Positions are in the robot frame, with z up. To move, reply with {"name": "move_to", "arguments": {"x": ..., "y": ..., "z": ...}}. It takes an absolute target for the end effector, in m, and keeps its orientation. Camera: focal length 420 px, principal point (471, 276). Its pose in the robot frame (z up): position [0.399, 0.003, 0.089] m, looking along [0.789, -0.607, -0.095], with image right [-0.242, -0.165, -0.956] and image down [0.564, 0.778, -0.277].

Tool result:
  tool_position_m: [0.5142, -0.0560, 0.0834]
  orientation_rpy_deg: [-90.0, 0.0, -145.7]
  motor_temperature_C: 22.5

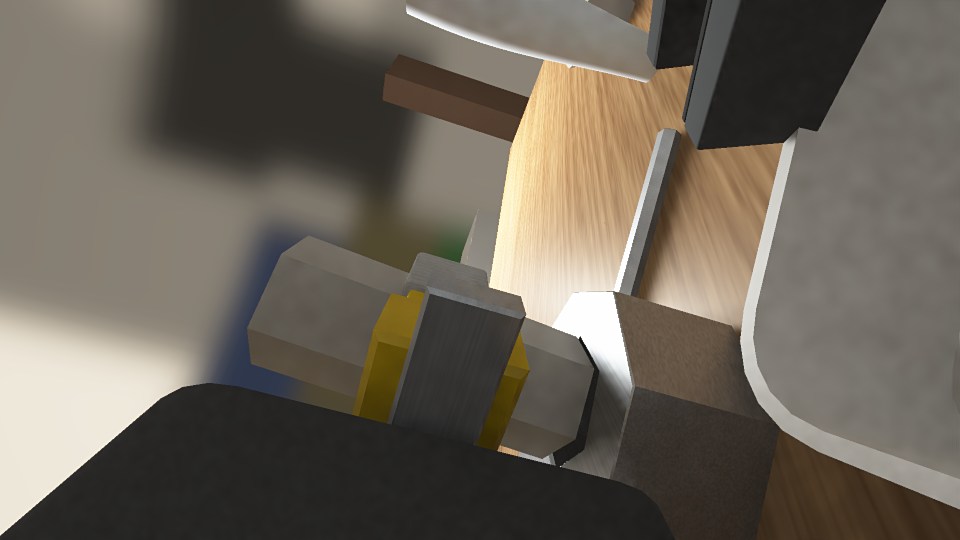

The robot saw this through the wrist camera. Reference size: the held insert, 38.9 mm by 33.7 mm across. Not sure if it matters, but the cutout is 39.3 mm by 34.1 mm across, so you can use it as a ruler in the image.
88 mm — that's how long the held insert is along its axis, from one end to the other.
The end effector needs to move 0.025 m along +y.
{"name": "move_to", "arguments": {"x": 0.5142, "y": -0.0310, "z": 0.0834}}
